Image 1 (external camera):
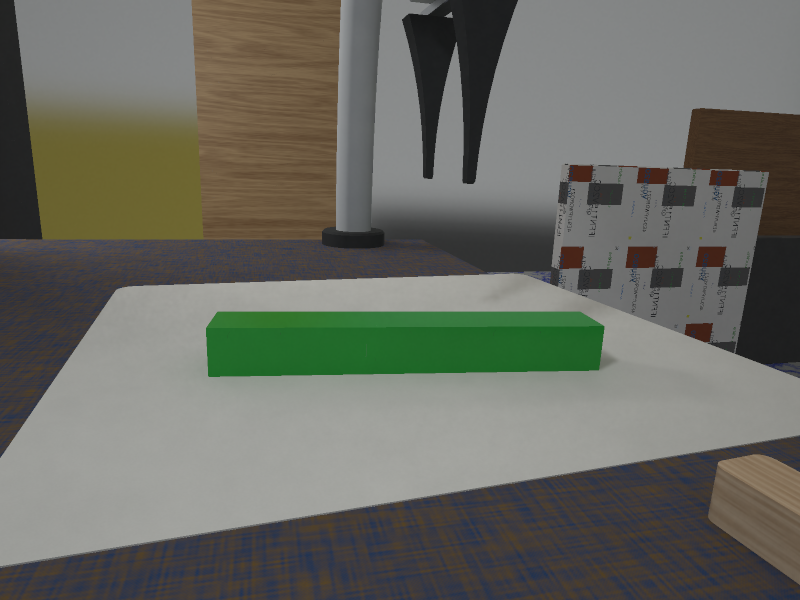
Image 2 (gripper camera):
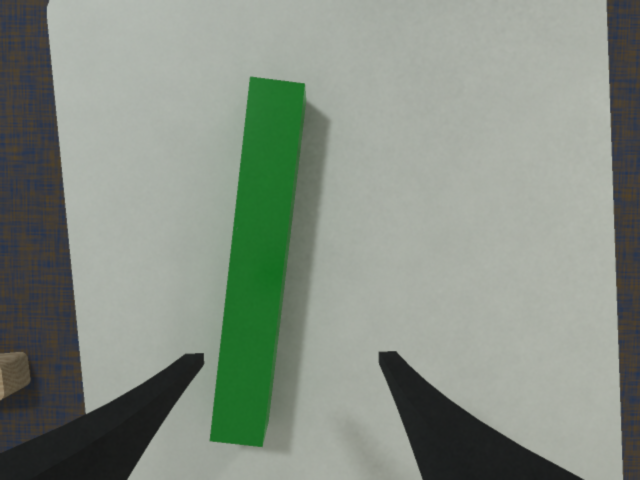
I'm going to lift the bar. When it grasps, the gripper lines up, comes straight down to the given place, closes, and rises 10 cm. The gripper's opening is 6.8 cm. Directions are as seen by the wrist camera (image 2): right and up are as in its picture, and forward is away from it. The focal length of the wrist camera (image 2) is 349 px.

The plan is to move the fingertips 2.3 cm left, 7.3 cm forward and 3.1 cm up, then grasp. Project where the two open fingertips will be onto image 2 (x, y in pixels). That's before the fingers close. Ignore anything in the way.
(205, 266) and (319, 265)

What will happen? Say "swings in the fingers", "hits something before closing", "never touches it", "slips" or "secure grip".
never touches it
